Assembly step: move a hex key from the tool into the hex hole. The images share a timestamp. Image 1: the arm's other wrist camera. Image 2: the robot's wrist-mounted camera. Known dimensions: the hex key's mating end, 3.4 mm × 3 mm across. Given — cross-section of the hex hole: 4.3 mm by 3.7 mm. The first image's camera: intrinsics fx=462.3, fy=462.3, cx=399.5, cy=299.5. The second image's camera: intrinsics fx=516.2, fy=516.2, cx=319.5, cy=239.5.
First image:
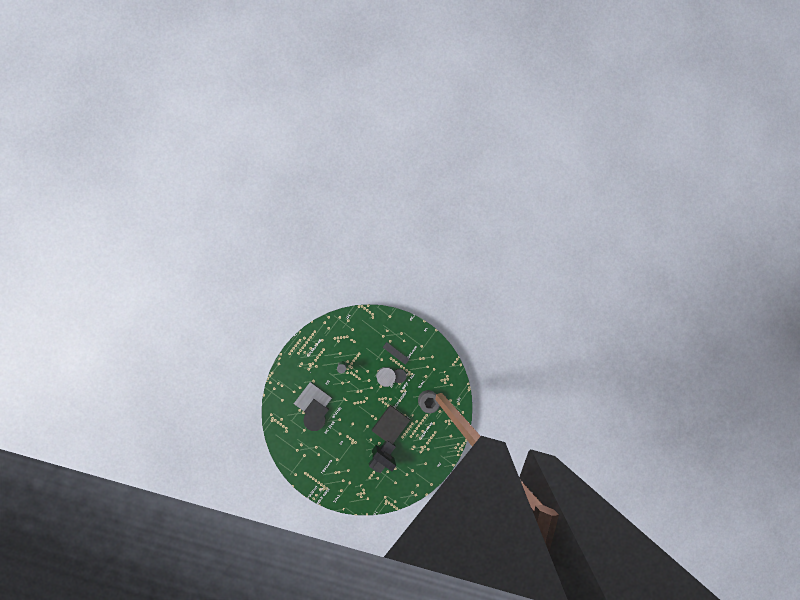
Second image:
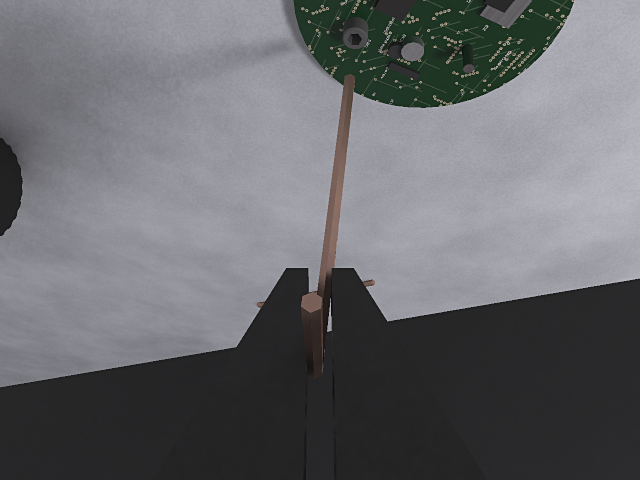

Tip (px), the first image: (439,397)
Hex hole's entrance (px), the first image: (430,403)
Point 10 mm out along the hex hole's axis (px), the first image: (434,409)
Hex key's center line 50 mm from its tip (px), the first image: (480,446)
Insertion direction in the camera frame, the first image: [-0.09, 0.01, 1.00]
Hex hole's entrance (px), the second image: (354,39)
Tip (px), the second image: (349,78)
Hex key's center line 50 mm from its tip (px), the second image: (332,222)
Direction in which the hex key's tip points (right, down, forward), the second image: [0.11, -0.84, 0.53]
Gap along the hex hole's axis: 11.3 mm
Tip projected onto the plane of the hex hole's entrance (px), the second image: (352,51)
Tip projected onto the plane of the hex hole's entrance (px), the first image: (434,391)
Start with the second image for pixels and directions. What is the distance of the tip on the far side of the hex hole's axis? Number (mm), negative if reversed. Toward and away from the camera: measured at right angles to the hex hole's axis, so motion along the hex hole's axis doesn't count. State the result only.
4.3
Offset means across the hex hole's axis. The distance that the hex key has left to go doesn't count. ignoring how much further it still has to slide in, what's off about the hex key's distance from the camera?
it's too far
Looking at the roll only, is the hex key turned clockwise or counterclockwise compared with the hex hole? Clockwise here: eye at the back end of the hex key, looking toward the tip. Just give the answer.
Counterclockwise
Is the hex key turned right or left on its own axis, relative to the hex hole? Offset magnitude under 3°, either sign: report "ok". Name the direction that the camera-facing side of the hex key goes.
Left
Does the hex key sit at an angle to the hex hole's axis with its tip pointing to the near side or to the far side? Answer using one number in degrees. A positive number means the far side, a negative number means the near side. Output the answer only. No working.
1
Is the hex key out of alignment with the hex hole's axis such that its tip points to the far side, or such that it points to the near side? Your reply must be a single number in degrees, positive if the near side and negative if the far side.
-1
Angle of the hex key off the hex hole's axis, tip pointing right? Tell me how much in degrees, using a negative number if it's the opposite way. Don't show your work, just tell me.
1
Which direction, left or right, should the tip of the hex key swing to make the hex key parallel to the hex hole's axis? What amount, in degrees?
Left, 1°
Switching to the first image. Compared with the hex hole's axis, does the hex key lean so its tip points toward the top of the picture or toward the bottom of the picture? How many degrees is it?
Up, 1°
